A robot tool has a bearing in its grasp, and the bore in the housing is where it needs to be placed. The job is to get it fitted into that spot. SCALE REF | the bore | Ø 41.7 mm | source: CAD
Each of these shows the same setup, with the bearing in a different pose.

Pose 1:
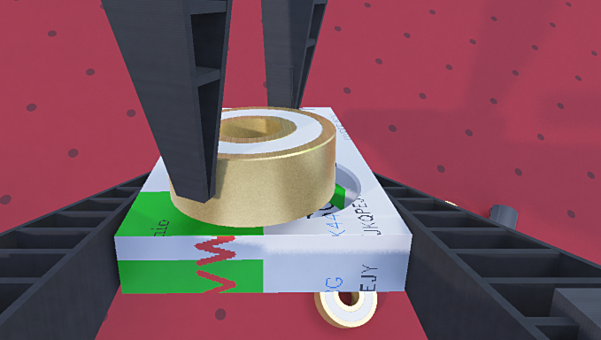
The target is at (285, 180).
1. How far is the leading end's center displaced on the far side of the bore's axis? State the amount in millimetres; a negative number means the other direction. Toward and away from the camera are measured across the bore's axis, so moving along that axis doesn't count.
-15.8

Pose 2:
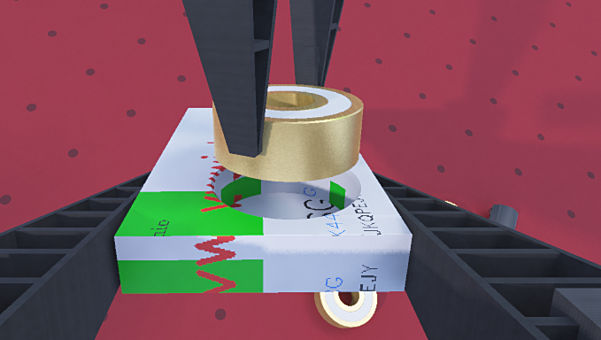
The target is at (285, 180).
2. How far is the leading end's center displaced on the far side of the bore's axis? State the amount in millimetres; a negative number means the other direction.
0.0
